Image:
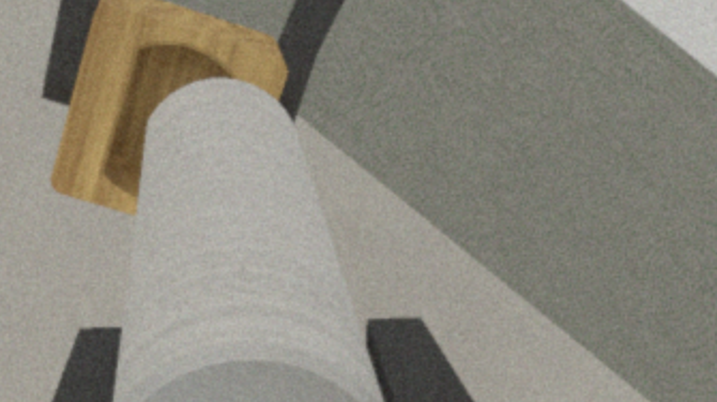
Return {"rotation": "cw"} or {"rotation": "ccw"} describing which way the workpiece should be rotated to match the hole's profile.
{"rotation": "cw"}
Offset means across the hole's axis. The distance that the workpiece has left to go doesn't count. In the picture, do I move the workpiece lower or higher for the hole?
Move it higher in the picture.
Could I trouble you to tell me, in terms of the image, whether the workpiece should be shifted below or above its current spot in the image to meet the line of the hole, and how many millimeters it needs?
Above, 3.5 mm
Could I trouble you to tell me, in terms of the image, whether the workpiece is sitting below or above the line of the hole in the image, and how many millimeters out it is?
Below, 3.5 mm
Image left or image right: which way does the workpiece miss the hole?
Image right
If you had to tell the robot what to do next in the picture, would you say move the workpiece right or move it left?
I'd say move it left.
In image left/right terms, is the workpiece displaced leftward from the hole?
No
